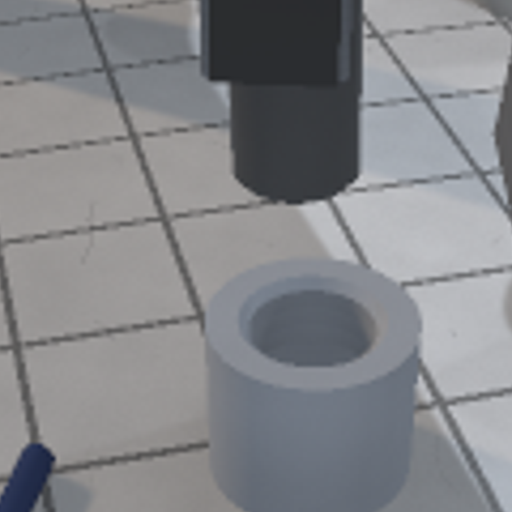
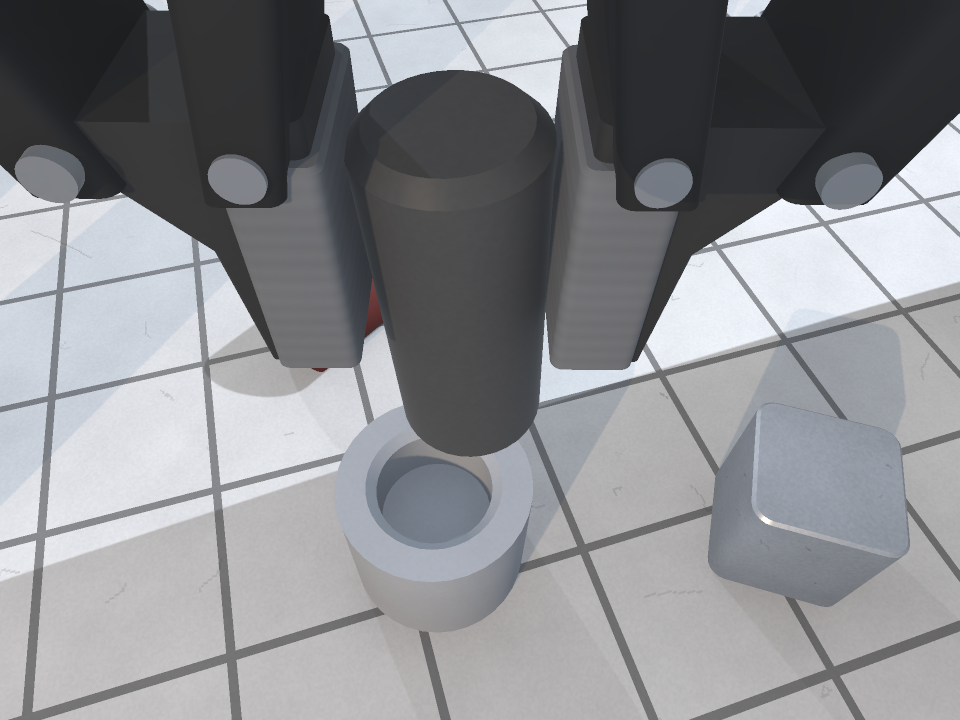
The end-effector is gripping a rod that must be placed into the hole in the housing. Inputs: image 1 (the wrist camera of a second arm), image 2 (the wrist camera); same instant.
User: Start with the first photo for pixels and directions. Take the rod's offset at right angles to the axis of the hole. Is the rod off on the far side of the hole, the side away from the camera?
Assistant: No
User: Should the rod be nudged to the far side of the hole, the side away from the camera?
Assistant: Yes
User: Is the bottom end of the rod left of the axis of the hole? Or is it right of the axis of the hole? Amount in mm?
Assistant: 3.2 mm left
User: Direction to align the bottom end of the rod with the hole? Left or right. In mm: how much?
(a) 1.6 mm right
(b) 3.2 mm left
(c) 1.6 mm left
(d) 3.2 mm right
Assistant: d
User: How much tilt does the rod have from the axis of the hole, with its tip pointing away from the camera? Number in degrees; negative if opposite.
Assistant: -3
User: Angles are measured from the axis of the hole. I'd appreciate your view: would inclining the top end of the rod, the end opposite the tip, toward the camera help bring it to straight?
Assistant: Yes
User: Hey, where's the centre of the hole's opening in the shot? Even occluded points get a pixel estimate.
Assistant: (313, 319)
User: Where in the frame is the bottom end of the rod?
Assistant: (296, 178)
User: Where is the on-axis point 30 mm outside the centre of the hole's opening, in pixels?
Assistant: (315, 180)
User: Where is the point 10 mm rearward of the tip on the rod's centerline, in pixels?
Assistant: (295, 124)
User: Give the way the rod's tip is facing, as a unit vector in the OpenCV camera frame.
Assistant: [0.06, 0.81, 0.58]
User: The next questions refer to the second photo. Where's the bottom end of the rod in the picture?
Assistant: (471, 402)
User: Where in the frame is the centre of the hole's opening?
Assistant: (434, 483)
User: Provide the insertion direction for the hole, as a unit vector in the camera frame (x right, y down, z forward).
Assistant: [-0.01, 0.60, 0.80]
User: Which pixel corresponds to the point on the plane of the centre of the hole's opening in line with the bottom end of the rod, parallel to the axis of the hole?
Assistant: (470, 497)
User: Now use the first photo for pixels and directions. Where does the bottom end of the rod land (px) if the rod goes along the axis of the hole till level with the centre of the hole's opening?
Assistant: (294, 344)
